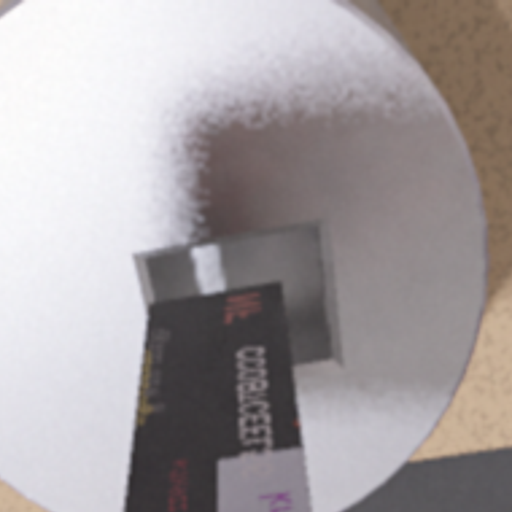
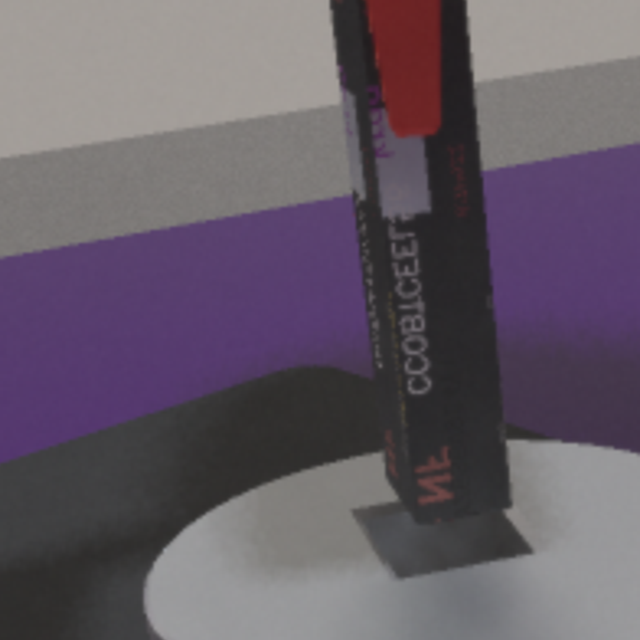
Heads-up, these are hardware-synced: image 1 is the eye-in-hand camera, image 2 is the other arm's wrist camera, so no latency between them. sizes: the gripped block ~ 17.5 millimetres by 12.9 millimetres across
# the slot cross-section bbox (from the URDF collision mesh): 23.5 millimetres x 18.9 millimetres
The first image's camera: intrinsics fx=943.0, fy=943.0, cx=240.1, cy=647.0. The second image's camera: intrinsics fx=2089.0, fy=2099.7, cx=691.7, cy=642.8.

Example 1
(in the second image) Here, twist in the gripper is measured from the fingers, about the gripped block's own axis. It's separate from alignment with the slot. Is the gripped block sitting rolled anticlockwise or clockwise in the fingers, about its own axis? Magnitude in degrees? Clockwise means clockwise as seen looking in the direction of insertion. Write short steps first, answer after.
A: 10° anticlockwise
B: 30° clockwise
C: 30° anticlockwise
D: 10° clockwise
Across its tip, its midline runs from [401, 504] to [494, 487]
Square in the fingers, that would run from [400, 501] to [496, 490]
So it's rolled about 10° anticlockwise
Final answer: A
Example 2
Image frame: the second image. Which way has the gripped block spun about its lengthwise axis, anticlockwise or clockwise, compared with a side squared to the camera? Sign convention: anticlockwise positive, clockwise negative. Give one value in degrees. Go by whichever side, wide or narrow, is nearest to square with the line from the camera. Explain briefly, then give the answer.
Across its tip, its midline runs from [401, 504] to [494, 487]
Square to the camera, that would run from [400, 500] to [496, 490]
So it's rolled about 12° anticlockwise
Final answer: +12
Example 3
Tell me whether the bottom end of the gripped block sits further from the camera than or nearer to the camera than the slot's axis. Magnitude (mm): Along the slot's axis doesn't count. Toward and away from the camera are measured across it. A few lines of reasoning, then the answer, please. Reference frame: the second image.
The second image: tip at [448, 495], slot at [447, 529]
The first image: tip at [223, 337], slot at [242, 314]
Let g be the gap along the axis, d the offset away from the second image's camera, and s the offset to the right in the second image
s ≈ 0.6 mm
In the second image it looks 4.5 mm out along the axis: 0.92 g + 0.39 d = 4.5
In the first image it looks -2.7 mm across the axis (right is positive): 1.0 d - 0.09 s = -2.7
Solving: g = 6.0 mm, d = -2.6 mm
Final answer: nearer, 2.6 mm
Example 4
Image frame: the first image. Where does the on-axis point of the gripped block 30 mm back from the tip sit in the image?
[225, 458]
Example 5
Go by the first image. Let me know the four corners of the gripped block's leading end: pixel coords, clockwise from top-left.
[148, 302], [281, 279], [294, 371], [169, 391]
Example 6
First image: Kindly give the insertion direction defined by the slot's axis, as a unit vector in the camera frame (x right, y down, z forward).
[-0.01, -0.68, 0.73]
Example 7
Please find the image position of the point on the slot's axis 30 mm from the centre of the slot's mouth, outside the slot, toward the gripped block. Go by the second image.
[424, 316]
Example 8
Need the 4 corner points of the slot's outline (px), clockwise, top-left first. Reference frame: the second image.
[360, 511], [490, 487], [538, 548], [400, 575]
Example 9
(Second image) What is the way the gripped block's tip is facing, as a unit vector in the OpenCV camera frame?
[0.05, 0.90, 0.44]
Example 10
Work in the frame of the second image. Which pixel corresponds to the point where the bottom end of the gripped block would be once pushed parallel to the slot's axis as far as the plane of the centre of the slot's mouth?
[452, 536]
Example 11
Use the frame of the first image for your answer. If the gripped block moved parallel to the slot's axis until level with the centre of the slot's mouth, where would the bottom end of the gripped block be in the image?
[223, 318]
